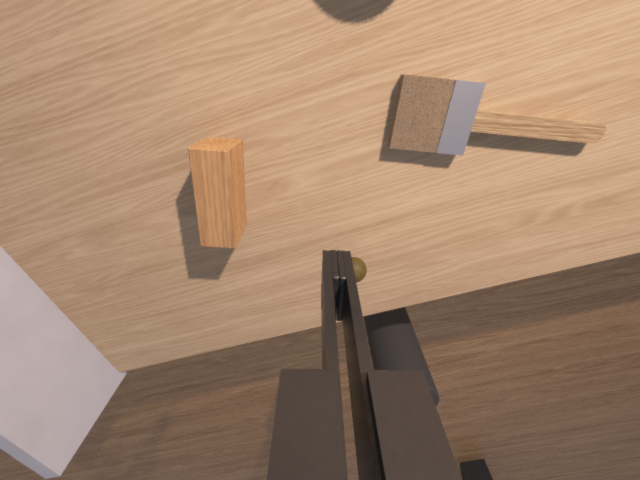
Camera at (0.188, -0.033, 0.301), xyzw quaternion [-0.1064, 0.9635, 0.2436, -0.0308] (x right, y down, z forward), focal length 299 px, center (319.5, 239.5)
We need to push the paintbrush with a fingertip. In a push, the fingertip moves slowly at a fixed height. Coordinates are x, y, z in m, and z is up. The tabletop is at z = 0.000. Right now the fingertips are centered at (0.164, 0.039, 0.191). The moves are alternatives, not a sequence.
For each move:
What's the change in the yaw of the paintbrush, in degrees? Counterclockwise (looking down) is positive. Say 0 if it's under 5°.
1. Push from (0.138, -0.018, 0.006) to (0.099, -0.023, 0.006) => 0
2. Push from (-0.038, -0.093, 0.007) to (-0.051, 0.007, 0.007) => -31
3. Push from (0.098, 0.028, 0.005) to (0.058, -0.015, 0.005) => -11
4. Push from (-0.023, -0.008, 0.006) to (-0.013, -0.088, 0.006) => 37
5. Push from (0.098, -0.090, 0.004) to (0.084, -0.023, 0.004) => 19
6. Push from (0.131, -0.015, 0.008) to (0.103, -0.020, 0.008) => 0
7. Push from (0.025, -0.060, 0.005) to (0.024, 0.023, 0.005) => -49
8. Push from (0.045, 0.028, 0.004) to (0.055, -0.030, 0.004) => -18
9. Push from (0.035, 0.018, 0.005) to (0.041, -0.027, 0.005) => 0
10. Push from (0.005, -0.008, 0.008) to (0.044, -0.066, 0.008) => 39
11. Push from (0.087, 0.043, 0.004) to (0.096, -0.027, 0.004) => -20
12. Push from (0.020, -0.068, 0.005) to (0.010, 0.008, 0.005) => -40
